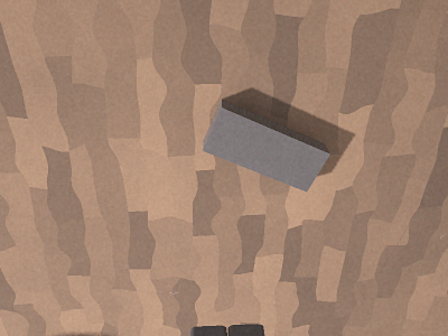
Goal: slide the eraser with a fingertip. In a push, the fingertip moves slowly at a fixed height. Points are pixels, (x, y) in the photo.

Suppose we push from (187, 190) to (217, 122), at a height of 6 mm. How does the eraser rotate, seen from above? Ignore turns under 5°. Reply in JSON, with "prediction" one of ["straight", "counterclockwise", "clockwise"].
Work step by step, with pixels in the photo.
In the photo, it goes mostly up.
The center of mass is at (265, 147).
The push's line passes left of the center of mass.
Pushing up, left of the center of mass, turns it clockwise.
Answer: {"prediction": "clockwise"}
